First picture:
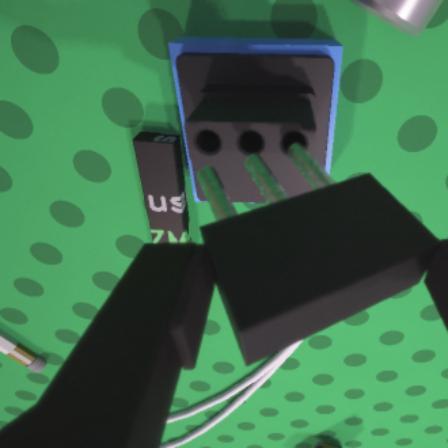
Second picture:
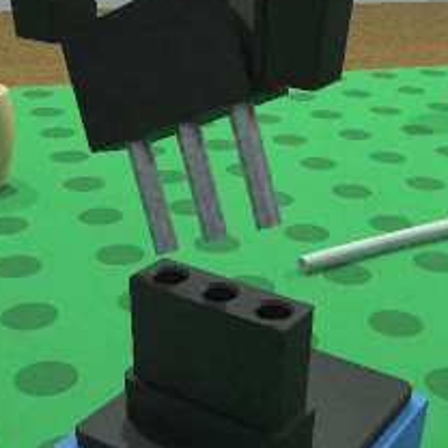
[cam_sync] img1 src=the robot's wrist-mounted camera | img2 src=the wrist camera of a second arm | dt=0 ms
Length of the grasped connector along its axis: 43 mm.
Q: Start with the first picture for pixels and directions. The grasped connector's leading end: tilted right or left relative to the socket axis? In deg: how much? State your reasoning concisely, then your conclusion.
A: Leading end at [253, 161]
30 mm back along its center line: [309, 247]
If it were straight, that would be at [238, 237]
The difference has a component of 75.1 px right
At about 5.36 px/mm, that's 75.1 / 5.36 = 14.0 mm
Its tail end leans asin(14.0 / 30) = 28° that way, so its leading end points left
=> left, 28°
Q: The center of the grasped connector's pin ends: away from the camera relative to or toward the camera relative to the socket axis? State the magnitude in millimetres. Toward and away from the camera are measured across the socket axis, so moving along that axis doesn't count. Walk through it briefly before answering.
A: The first picture: leading end at [253, 161], socket at [250, 143]
The second picture: leading end at [216, 240], socket at [219, 291]
Let g be the gap along the axis, d the offset away from the first picture's camera, and s the offset to the right in the first picture
s ≈ 1.6 mm
In the first picture it looks 4.4 mm out along the axis: 0.4 g + 0.92 d - 0.02 s = 4.4
In the second picture it looks 9.4 mm out along the axis: 0.89 g + 0.31 d + 0.34 s = 9.4
Solving: g = 9.7 mm, d = 0.6 mm
=> away, 0.6 mm
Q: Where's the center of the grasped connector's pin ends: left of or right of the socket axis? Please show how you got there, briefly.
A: Leading end at [253, 161], socket at [250, 143]
Gap along the axis ≈ 9.8 mm
Pushed straight in, it lands at [256, 146]
Its miss has a component of 5.8 px right
Scale that way ≈ 3.62 px/mm
Offset = 5.8 / 3.62 = 1.6 mm
=> right
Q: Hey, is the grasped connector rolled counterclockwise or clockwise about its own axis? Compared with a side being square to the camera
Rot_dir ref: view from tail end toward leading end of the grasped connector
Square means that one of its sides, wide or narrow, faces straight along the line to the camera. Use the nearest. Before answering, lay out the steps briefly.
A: Across its leading end, its midline runs from [197, 176] to [302, 148]
Square to the camera, that would run from [206, 192] to [299, 131]
So it's rolled about 24° clockwise
=> clockwise
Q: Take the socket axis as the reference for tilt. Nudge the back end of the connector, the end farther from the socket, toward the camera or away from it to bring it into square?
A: Toward the camera
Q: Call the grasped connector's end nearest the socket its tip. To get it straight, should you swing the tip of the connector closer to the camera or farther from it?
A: farther
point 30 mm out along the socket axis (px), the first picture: [236, 201]
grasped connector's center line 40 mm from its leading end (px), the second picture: [160, 20]
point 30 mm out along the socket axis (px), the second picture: [221, 136]
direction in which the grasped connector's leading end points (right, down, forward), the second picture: [0.24, 0.96, 0.17]
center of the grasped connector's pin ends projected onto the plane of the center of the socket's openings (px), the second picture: [216, 287]
